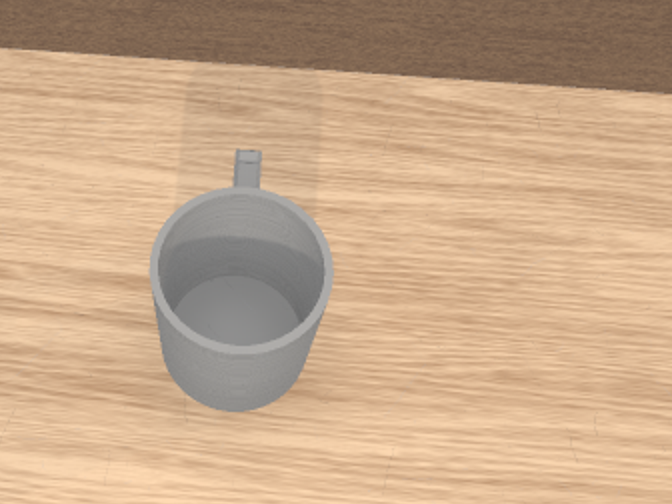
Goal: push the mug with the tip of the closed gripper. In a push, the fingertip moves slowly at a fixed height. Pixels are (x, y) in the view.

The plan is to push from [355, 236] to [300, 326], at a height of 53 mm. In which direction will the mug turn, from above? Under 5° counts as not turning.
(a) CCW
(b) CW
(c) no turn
b
